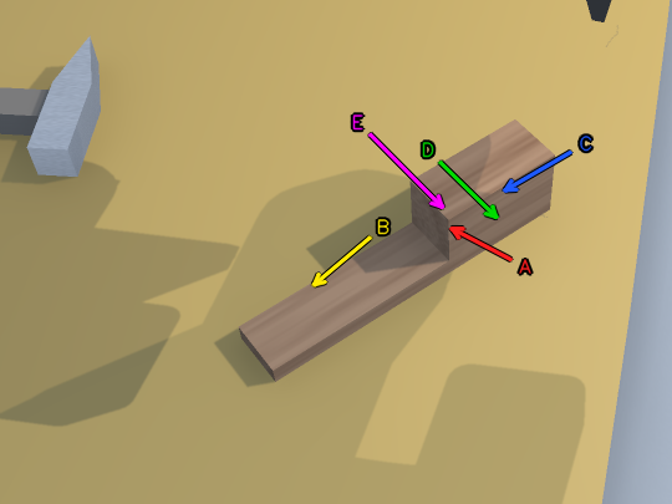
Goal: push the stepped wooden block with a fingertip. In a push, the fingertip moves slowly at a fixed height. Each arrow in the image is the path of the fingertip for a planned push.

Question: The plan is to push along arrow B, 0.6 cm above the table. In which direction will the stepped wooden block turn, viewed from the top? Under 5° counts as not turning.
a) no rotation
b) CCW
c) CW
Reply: a
